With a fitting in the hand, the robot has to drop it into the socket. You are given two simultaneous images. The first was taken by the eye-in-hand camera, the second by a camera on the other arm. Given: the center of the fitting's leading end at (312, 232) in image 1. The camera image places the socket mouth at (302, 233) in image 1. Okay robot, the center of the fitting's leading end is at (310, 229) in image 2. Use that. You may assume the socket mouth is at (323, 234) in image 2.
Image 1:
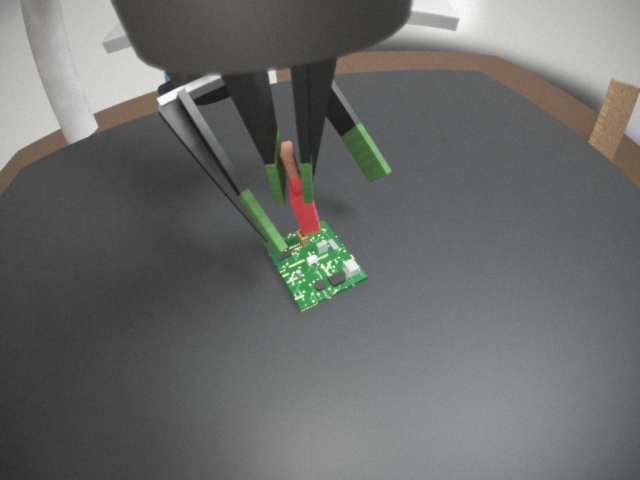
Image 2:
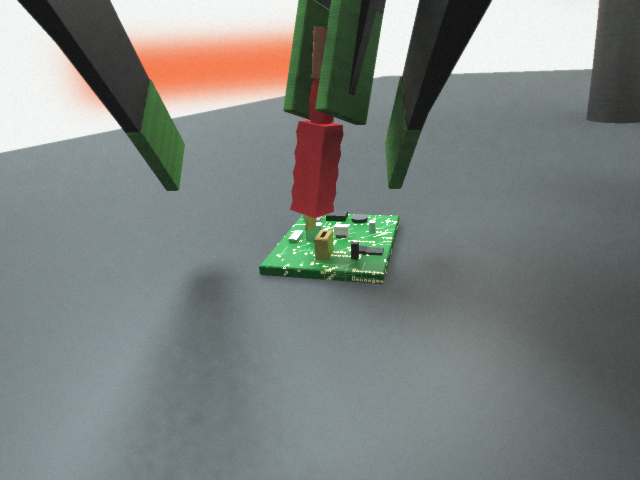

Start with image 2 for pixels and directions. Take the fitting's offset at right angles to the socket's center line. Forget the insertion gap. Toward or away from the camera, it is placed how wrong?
Too far away from the camera
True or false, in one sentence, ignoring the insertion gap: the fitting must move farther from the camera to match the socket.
False, it must not move farther from the camera.
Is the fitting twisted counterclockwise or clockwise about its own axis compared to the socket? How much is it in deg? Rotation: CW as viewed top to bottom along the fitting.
Unclear from this view: probably between 33° clockwise and 2° counterclockwise. I'd look again from closer, or from another side.
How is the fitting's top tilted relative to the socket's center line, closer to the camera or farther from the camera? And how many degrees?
farther, 1°
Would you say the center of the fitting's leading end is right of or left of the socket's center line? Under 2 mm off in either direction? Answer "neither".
left
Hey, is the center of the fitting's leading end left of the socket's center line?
yes
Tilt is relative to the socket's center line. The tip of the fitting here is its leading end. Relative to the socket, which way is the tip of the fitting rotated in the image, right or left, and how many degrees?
Left, 9 degrees
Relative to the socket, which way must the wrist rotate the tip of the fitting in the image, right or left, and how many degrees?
Right, 9 degrees
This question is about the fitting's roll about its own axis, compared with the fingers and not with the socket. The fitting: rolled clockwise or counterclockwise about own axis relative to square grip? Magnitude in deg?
Hard to tell from this view: probably between 21° clockwise and 14° counterclockwise. A closer look or another angle would help.
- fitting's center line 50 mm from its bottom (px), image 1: (296, 181)
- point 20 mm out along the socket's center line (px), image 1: (298, 212)
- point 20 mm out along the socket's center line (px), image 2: (320, 185)
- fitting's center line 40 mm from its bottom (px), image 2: (320, 129)
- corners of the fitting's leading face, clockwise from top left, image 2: (304, 230), (313, 227), (315, 228), (307, 231)
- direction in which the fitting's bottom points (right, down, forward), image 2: [-0.10, 0.92, 0.38]
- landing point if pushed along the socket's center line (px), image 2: (310, 230)
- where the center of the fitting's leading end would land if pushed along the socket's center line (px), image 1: (312, 233)
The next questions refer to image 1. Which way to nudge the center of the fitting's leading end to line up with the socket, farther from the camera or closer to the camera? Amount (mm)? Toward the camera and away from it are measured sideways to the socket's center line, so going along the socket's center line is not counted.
farther, 1 mm
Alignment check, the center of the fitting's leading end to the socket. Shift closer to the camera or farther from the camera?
farther
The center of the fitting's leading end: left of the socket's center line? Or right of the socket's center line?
right
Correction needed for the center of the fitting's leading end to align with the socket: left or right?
left
